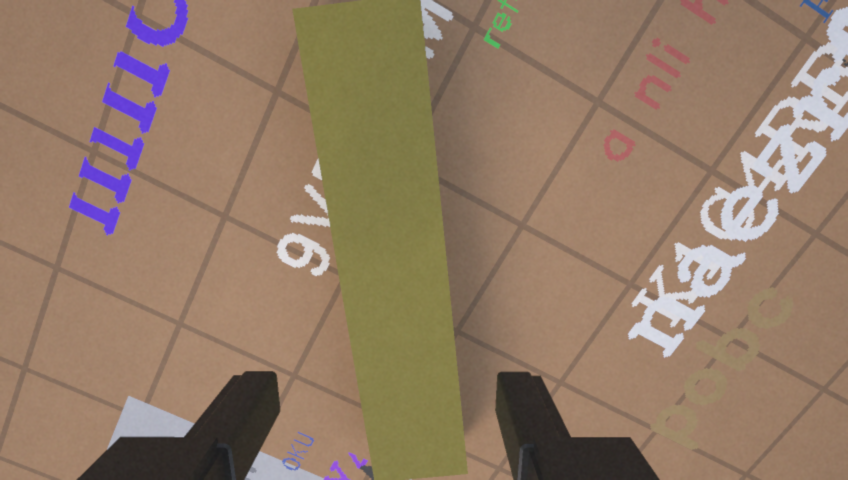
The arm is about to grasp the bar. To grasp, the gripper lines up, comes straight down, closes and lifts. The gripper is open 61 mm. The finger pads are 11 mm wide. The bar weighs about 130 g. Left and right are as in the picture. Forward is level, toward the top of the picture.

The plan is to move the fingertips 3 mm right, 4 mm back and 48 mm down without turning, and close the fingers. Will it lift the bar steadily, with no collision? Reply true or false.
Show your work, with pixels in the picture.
Open fingertips: [330, 326] and [481, 327]
Their height above the table: 10 mm
Way in: clear.
The fingers overlap it by 10 mm from their tips.
Width at the pads: 40 mm
Once gripped, the pads press on it about 5° from head-on.
Weight: about 130 g
Center of mass: [395, 268], 25 mm horizontally from the middle of where it's gripped
The pads can hold that.
Answer: true

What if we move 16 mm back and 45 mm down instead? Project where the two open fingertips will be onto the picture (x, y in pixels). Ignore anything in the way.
[323, 356] and [473, 356]

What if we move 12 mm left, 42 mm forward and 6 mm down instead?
[227, 243] and [452, 244]

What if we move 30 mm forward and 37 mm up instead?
[185, 373] and [542, 374]

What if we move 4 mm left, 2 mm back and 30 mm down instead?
[299, 344] and [469, 344]

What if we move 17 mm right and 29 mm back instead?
[343, 474] and [546, 474]
